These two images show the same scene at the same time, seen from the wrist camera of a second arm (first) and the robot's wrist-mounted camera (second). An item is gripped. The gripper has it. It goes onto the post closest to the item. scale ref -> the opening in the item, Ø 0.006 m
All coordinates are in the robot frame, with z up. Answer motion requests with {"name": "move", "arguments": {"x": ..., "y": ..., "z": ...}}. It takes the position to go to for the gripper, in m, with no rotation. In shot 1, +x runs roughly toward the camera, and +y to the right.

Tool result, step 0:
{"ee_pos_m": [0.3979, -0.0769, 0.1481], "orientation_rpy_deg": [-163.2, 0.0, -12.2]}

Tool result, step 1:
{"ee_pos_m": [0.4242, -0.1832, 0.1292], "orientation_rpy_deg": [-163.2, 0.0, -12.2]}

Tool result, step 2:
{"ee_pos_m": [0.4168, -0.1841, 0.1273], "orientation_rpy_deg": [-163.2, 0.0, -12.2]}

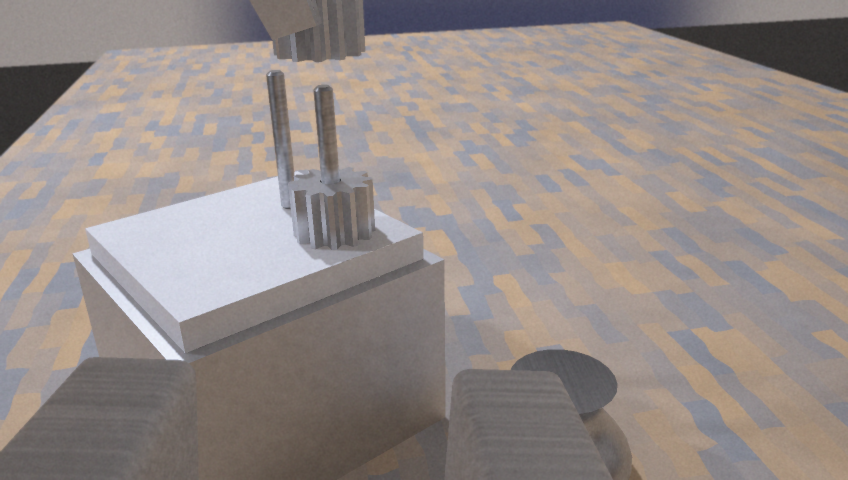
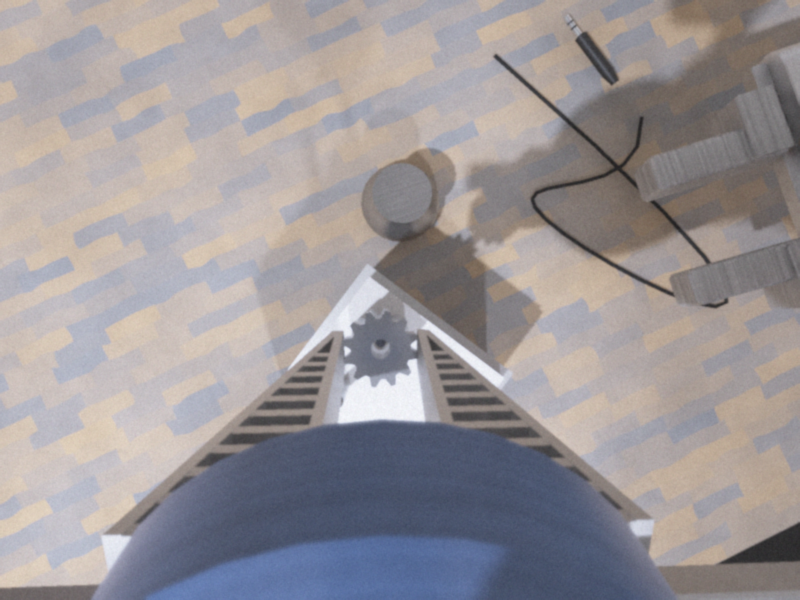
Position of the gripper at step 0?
[0.3979, -0.0769, 0.1481]
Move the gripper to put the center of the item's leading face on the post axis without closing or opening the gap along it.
{"name": "move", "arguments": {"x": 0.4168, "y": -0.1841, "z": 0.1273}}
